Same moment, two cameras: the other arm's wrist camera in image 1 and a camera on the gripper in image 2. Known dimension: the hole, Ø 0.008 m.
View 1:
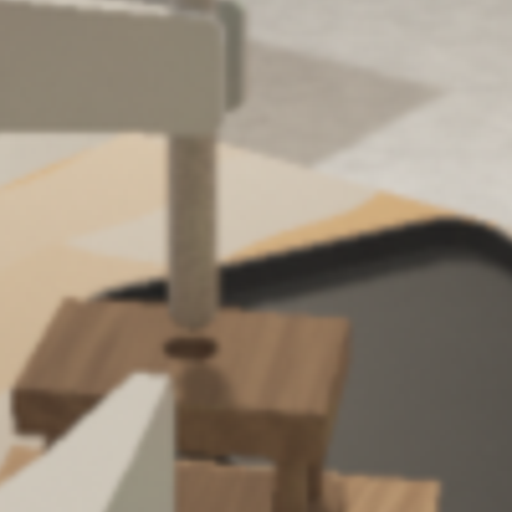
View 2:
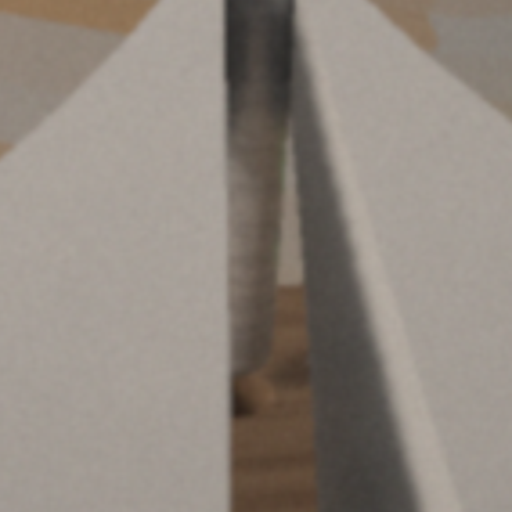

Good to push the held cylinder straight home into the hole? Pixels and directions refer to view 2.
Yes. It's lined up and straight, so guide it straight in.
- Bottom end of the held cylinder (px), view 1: [193, 328]
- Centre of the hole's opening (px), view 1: [191, 347]
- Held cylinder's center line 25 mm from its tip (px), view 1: [192, 169]
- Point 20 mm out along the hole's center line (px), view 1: [190, 222]
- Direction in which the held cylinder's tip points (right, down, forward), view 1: [0.00, 0.94, 0.33]
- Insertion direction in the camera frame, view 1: [0.00, 0.94, 0.33]
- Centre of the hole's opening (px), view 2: [235, 393]
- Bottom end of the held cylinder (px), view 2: [237, 370]
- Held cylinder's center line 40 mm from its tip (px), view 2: [256, 46]
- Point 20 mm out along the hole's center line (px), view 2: [245, 248]
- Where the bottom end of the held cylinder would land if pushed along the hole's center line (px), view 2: [235, 392]
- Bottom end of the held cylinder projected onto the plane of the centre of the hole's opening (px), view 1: [193, 348]
